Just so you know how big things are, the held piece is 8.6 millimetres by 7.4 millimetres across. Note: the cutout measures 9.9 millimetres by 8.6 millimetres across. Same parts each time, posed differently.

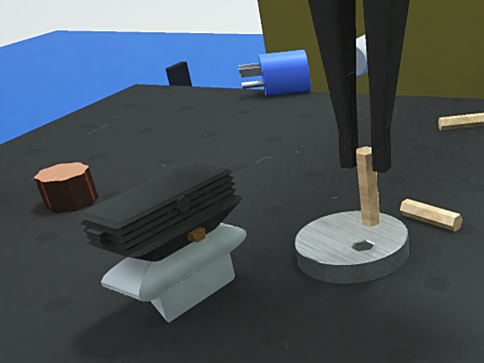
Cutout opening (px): (362, 245)
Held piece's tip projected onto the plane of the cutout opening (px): (373, 244)
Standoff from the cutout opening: 11 mm

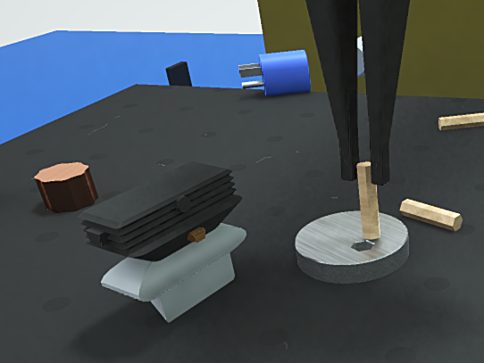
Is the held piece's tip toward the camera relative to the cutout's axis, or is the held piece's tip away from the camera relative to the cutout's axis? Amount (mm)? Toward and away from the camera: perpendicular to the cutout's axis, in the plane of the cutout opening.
Away, 5 mm
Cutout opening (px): (362, 245)
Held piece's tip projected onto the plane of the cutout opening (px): (371, 239)
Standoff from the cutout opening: 1 mm

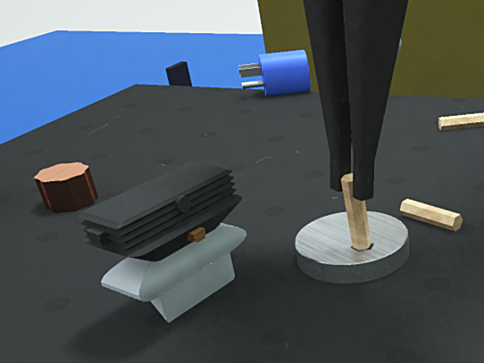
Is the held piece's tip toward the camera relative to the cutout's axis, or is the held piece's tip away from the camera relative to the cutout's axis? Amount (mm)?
0 mm
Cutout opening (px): (362, 245)
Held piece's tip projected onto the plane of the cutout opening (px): (362, 245)
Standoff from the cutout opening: 0 mm

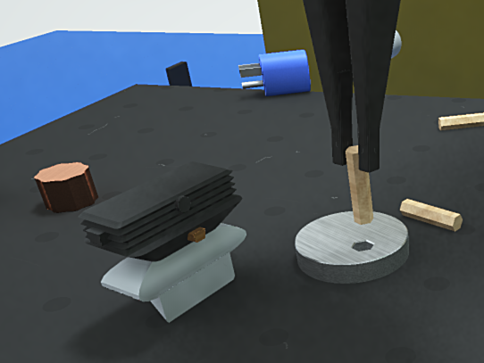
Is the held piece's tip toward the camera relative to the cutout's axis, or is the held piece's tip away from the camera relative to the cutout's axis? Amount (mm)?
Away, 2 mm
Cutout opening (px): (362, 245)
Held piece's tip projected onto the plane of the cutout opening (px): (366, 243)
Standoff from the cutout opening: 12 mm

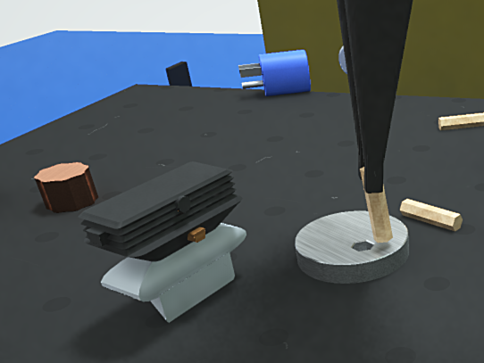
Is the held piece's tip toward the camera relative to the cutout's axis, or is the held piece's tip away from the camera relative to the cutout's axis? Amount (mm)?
Toward, 1 mm
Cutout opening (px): (362, 245)
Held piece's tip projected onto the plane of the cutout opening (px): (383, 244)
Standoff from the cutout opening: 3 mm

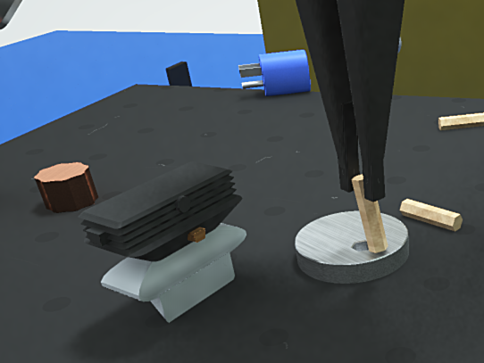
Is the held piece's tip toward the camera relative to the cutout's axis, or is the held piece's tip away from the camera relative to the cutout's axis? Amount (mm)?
Toward, 6 mm
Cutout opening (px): (362, 245)
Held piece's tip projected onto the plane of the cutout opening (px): (378, 250)
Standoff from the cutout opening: 1 mm

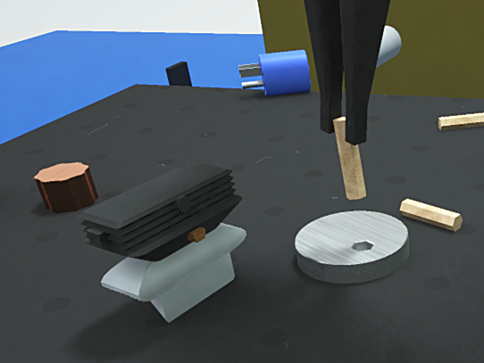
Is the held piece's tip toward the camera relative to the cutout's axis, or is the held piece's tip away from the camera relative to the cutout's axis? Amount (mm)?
Away, 1 mm
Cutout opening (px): (362, 245)
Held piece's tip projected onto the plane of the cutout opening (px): (361, 244)
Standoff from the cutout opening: 23 mm

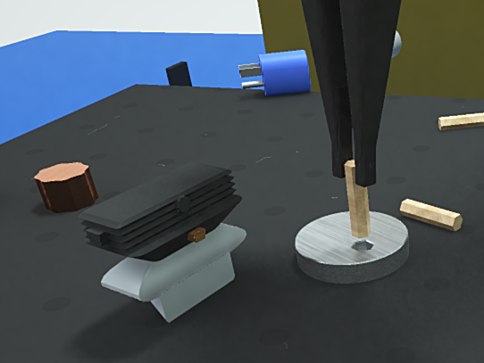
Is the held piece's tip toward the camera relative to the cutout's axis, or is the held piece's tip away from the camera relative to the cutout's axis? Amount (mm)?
0 mm
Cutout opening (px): (362, 245)
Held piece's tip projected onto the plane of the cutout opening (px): (362, 245)
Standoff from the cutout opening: 6 mm
